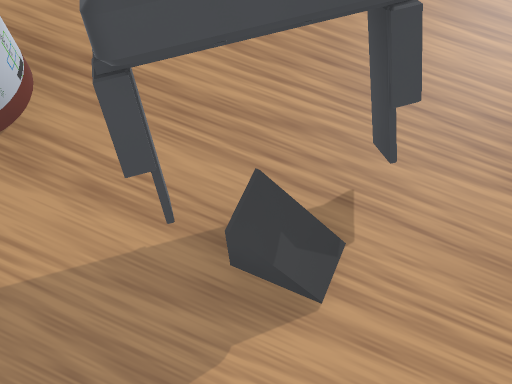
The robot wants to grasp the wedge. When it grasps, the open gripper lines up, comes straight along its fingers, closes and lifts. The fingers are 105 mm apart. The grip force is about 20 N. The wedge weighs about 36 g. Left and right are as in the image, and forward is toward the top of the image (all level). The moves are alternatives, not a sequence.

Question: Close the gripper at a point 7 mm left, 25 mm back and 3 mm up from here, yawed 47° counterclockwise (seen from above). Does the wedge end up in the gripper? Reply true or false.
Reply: true

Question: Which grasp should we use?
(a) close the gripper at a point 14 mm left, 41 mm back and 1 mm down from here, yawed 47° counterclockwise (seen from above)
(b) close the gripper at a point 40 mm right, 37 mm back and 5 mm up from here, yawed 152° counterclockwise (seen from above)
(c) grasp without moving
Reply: (a)

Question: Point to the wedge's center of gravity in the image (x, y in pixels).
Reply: (275, 238)
